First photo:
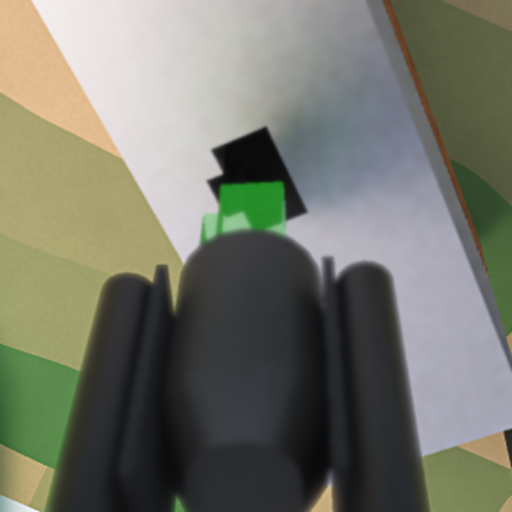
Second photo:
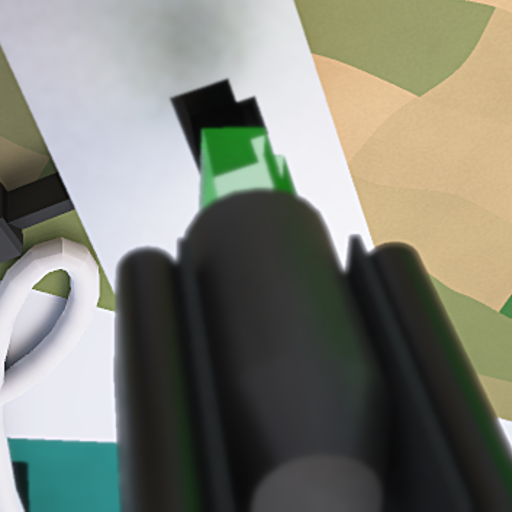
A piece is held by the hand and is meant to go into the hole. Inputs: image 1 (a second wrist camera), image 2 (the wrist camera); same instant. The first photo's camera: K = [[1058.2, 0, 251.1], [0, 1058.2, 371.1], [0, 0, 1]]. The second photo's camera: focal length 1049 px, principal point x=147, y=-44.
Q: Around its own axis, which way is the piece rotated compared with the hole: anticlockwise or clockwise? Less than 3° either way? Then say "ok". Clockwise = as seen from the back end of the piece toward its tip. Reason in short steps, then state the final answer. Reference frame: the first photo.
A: Across its tip, its midline runs from x=215, y=232 to x=295, y=228
Matched to the hole, that would run from x=219, y=244 to x=292, y=216
So it's rolled about 21° clockwise
Answer: Clockwise

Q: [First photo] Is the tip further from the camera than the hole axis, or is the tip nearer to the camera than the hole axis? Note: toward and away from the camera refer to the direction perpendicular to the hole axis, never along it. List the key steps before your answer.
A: The first photo: tip at x=255, y=230, hole at x=260, y=181
The second photo: tip at x=230, y=174, hole at x=214, y=130
Let g be the gap along the axis, d the offset away from the first photo's camera, and s the offset to the right in the first photo
s ≈ -0.3 mm
In the first photo it looks 5.3 mm out along the axis: 0.45 g + 0.89 d = 5.3
In the second photo it looks 4.8 mm out along the axis: 0.53 g - 0.79 d - 0.29 s = 4.8
Solving: g = 10.1 mm, d = 0.8 mm
Answer: Further
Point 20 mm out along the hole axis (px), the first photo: x=256, y=271
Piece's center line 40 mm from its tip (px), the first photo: x=245, y=478
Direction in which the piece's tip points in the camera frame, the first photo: [0.02, -0.60, 0.80]
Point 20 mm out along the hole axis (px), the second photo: x=240, y=237
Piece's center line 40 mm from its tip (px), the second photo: x=308, y=490
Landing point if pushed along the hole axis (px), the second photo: x=218, y=124
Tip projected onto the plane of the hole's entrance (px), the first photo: x=257, y=188

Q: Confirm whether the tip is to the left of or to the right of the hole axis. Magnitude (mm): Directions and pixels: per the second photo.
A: Right, 0.6 mm

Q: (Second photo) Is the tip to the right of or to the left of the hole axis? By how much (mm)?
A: Right, 0.6 mm

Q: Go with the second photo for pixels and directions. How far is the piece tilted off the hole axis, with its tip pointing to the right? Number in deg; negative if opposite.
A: 0
